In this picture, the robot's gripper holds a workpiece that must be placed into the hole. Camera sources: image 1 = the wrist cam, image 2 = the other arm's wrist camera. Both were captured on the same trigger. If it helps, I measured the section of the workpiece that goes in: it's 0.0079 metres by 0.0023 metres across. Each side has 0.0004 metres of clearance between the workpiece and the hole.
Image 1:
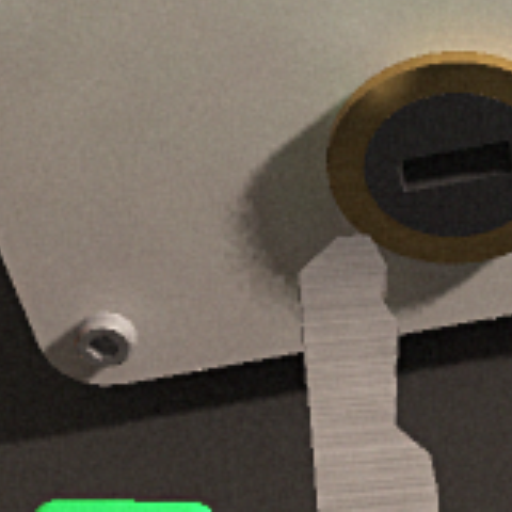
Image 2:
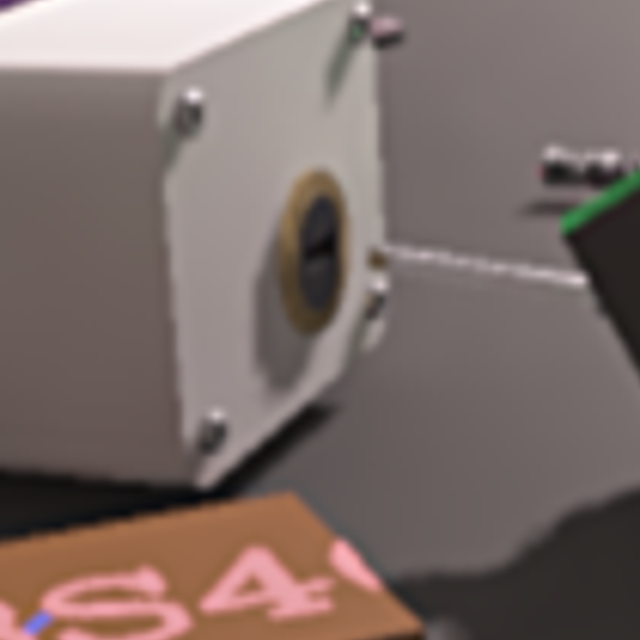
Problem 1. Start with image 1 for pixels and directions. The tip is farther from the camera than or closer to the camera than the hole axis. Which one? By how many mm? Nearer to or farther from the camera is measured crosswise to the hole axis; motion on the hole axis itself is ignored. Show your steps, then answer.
Image 1: tip at x=352, y=247, hole at x=455, y=166
Image 2: tip at x=370, y=256, hole at x=320, y=252
Let g be the gap along the axis, d the offset away from image 1's camera, and s the offset to the right in image 1
s ≈ -7.7 mm
In image 1 it looks 5.3 mm out along the axis: 0.64 g + 0.77 d + 0.03 s = 5.3
In image 2 it looks 5.6 mm out along the axis: 0.93 g + 0.03 d + 0.37 s = 5.6
Solving: g = 9.1 mm, d = -0.4 mm
=> Closer, 0.4 mm
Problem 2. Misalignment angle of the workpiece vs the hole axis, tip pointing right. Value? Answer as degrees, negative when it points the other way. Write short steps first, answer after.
Tip at x=352, y=247
20 mm back along its center line: x=379, y=492
If it were straight, that would be at x=346, y=469
The difference has a component of 31.6 px right
At about 16.02 px/mm, that's 31.6 / 16.02 = 2.0 mm
Its back end leans asin(2.0 / 20) = 6° that way, so its tip points left
=> -6
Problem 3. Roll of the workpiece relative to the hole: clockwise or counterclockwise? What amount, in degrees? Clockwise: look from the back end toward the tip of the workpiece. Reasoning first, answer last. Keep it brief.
Across its tip, its midline runs from x=335, y=248 to x=368, y=245
Matched to the hole, that would run from x=336, y=251 to x=368, y=243
So it's rolled about 13° clockwise
=> Clockwise, 13 degrees
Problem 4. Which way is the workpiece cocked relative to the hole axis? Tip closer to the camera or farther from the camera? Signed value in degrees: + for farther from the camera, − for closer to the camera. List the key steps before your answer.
Tip at x=352, y=247
20 mm back along its center line: x=379, y=492
If it were straight, that would be at x=346, y=469
The difference has a component of 26.6 px farther from the camera
At about 11.37 px/mm, that's 26.6 / 11.37 = 2.3 mm
Its back end leans asin(2.3 / 20) = 7° that way, so its tip points closer to the camera
=> -7
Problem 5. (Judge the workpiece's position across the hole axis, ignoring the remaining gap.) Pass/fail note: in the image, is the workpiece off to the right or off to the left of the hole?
Off to the left
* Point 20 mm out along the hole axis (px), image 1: x=464, y=363
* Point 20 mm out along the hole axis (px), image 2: x=482, y=260
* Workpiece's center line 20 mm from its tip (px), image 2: x=542, y=284
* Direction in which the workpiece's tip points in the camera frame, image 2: [-0.96, -0.15, 0.24]
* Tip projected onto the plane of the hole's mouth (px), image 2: x=294, y=252
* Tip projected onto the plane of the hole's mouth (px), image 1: x=354, y=163
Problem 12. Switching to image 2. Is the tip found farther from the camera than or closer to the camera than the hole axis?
Closer
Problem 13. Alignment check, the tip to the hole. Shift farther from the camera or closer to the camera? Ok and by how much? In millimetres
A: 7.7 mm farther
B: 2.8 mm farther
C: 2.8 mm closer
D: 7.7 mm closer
A
